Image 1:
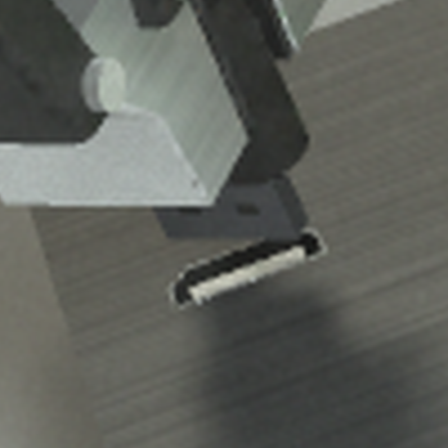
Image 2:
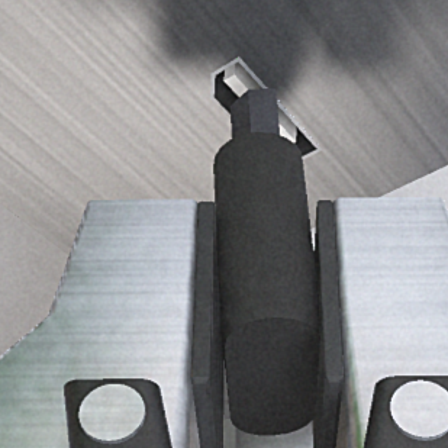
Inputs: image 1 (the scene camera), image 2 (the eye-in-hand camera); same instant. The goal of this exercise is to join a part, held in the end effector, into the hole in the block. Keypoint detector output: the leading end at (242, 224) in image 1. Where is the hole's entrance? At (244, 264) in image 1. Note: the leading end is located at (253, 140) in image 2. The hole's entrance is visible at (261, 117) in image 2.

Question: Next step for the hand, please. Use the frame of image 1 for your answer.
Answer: Swing the part's tail end 4 degrees right and 3 degrees to the far side, pivoting on its leading end. Turn it 36 degrees counterclockwise, as seen from its tail end. Move the part 1.1 mm left. Then push it straight in.
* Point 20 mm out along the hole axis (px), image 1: (184, 100)
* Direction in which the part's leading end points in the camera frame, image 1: [0.26, 0.72, 0.64]
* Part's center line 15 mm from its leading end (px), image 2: (262, 252)
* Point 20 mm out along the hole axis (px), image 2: (255, 259)
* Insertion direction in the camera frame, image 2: [0.01, -0.81, 0.58]
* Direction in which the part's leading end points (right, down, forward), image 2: [-0.07, -0.83, 0.55]
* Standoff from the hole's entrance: 4.5 mm
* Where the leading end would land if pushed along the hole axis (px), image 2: (254, 110)
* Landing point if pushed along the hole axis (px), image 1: (255, 260)

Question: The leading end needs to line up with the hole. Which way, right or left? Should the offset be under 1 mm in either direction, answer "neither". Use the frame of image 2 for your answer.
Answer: neither

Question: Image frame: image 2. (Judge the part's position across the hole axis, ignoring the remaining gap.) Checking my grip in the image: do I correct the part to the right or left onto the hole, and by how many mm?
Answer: Right, 0.7 mm
